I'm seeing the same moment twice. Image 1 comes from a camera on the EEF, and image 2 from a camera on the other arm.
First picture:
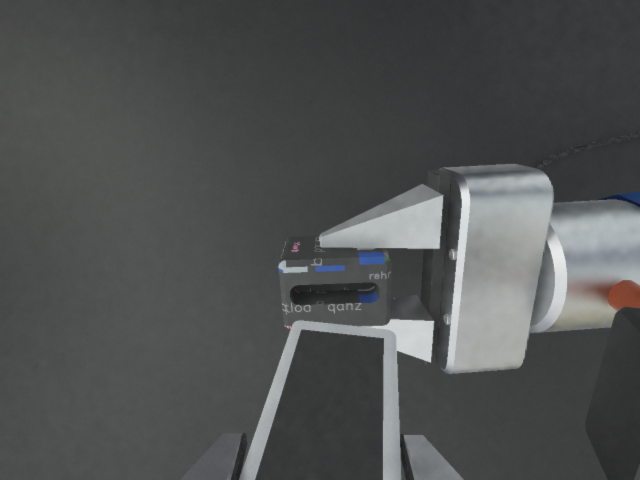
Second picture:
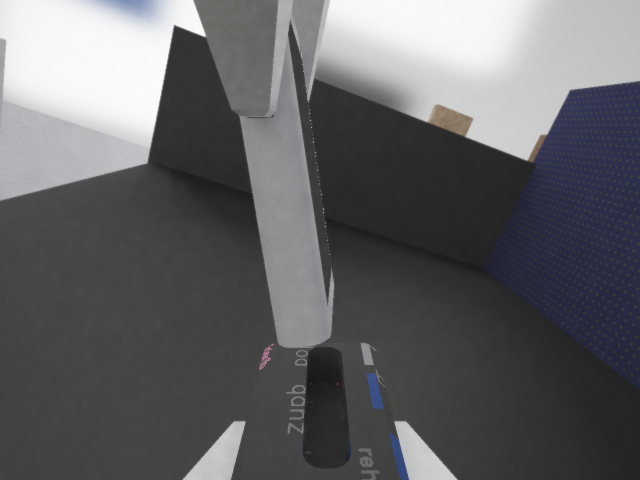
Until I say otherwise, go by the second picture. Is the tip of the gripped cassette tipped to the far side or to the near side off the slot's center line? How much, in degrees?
9.5° to the near side
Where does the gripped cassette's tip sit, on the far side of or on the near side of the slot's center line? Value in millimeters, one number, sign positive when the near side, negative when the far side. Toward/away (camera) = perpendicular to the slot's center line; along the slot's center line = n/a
2
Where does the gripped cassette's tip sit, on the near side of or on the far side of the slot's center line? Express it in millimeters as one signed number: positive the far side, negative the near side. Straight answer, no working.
-2
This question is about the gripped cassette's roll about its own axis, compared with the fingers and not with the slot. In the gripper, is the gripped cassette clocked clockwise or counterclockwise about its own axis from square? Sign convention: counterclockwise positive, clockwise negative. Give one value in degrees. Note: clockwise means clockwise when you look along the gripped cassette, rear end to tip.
0.7
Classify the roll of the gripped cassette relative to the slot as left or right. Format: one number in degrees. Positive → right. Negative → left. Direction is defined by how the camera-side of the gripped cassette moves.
-2.6
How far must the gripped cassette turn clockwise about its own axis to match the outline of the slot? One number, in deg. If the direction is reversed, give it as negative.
-2.6
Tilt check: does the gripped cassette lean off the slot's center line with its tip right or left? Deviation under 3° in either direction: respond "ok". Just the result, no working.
Right
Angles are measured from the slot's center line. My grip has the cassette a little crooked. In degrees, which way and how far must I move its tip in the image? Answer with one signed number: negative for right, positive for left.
8.1°
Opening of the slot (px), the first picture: (334, 294)
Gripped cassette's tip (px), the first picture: (343, 334)
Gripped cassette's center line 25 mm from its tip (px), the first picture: (334, 387)
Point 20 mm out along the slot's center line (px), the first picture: (336, 317)
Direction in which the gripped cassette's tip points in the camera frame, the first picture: [0.17, -0.47, 0.87]
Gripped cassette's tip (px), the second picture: (311, 307)
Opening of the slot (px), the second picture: (325, 394)
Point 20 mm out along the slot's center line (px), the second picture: (325, 326)
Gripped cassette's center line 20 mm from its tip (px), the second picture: (298, 221)
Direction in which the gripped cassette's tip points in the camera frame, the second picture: [0.14, 0.98, 0.14]
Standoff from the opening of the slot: 27 mm
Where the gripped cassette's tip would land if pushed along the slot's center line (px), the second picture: (312, 400)
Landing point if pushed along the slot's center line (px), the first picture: (339, 300)
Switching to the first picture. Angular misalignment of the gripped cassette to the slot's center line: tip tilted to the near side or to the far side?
Near side
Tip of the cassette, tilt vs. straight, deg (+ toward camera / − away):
7.9°
